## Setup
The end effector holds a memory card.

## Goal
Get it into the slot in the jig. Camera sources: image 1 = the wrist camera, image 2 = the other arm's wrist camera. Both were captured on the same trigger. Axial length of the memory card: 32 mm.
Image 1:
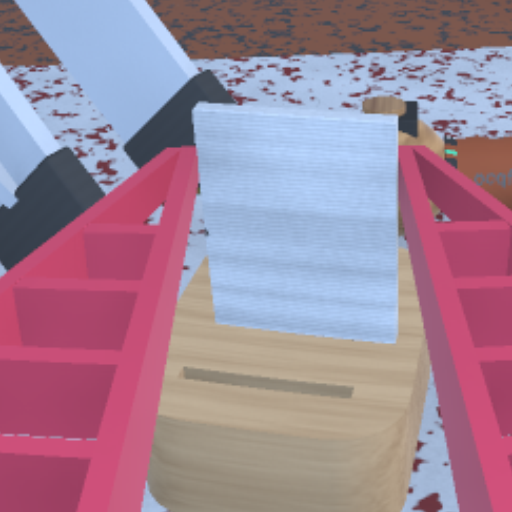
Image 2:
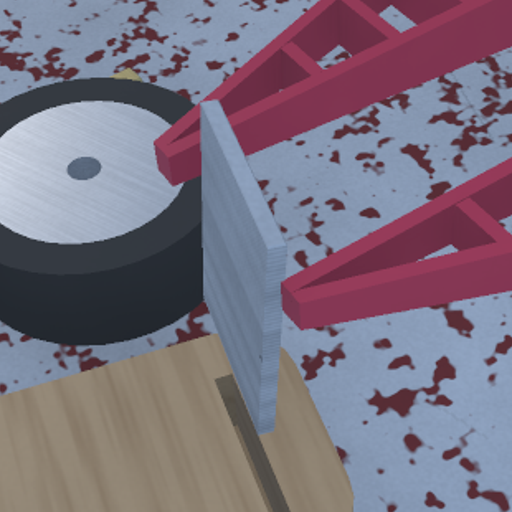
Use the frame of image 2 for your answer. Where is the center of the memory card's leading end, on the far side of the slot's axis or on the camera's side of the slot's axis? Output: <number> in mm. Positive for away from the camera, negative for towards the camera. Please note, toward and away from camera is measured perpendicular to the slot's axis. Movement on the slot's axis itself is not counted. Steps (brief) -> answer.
Image 2: lower end at [237, 361], slot at [251, 444]
Image 1: lower end at [305, 330], slot at [264, 383]
Let g be the gap along the axis, d the offset away from image 2's camera, and s the offset to the right in image 2
s ≈ -0.9 mm
In image 2 it looks 10.8 mm out along the axis: 0.55 g + 0.83 d = 10.8
In image 1 it looks 6.6 mm out along the axis: 0.79 g - 0.31 d - 0.52 s = 6.6
Solving: g = 10.2 mm, d = 6.2 mm
=> 6.2

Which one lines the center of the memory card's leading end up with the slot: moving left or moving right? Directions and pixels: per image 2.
Right

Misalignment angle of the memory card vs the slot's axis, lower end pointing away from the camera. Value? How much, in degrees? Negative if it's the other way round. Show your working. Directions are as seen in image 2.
If it were straight, the memory card would be seen about 38° from end-on
It's seen about 39° from end-on
Its rear end leans 39 - 38 = 1° away from the camera, so its lower end points towards the camera
=> -1

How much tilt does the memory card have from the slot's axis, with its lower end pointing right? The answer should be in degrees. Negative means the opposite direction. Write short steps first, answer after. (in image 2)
Lower end at [237, 361]
30 mm back along its center line: [241, 183]
If it were straight, that would be at [220, 188]
The difference has a component of 21.1 px right
At about 9.4 px/mm, that's 21.1 / 9.4 = 2.2 mm
Its rear end leans asin(2.2 / 30) = 4° that way, so its lower end points left
=> -4

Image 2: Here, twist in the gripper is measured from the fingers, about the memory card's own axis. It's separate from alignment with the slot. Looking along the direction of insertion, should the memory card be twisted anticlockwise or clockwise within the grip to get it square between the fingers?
anticlockwise

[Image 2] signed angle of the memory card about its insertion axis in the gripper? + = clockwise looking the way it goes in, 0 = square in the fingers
+14°

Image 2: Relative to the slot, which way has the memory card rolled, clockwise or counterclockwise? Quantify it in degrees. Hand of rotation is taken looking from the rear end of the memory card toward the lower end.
1° clockwise

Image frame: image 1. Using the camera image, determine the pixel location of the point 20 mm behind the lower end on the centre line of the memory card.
[298, 201]

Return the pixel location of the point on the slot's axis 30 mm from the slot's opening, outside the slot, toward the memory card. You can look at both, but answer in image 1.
[253, 190]

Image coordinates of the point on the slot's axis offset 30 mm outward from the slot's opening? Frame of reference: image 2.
[238, 295]

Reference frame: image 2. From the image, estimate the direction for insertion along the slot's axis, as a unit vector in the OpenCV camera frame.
[0.02, 0.58, 0.82]

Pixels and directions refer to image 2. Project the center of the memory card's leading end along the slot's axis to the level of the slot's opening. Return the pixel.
[241, 407]

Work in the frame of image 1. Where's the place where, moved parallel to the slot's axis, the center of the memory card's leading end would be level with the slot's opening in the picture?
[307, 391]
